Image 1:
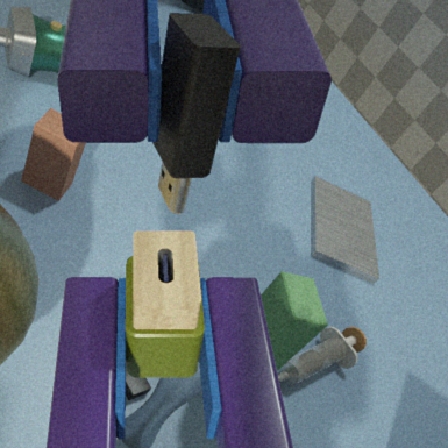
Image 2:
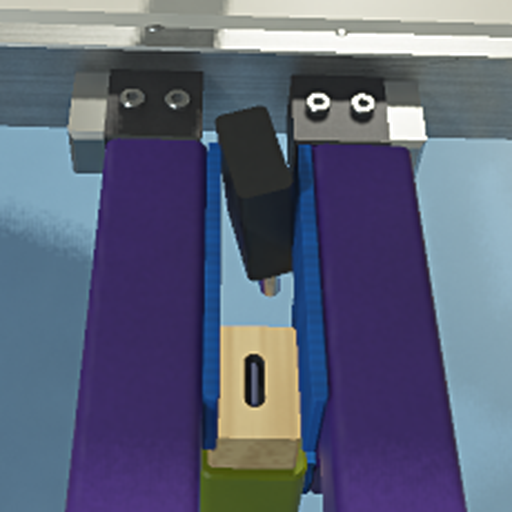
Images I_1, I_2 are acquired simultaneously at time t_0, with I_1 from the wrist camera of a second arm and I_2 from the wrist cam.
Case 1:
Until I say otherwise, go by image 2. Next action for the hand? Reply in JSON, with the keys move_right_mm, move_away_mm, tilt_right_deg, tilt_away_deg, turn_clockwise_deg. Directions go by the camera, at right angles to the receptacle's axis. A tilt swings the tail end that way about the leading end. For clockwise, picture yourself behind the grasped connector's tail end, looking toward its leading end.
{"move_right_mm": 0.1, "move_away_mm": -3.7, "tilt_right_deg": 6, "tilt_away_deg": 9, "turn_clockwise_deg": 14}
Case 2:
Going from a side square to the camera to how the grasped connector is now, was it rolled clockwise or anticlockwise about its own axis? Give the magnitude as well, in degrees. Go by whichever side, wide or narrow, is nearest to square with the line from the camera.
10° anticlockwise
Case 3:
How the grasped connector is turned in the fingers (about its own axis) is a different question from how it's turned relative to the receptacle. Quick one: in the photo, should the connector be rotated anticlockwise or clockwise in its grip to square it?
It should be rotated clockwise in its grip.
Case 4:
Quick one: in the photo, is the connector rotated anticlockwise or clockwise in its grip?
It's rotated anticlockwise in its grip.
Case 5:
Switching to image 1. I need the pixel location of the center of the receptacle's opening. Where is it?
(165, 265)
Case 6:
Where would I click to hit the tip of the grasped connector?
(171, 199)
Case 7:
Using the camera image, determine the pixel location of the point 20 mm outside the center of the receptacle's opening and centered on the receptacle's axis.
(171, 180)
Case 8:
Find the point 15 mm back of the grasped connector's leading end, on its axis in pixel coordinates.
(189, 104)
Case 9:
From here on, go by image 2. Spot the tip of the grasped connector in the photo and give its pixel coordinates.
(264, 269)
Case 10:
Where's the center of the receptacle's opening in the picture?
(254, 380)
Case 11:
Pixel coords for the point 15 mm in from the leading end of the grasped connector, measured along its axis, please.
(257, 201)
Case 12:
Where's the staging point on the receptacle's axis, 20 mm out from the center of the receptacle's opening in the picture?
(263, 289)
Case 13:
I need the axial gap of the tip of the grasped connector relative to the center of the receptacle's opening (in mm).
19.3
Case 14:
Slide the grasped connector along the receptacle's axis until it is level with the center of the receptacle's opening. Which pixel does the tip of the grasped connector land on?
(255, 357)
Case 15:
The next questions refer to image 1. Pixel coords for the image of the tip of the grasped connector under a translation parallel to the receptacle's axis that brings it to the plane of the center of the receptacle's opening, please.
(165, 280)
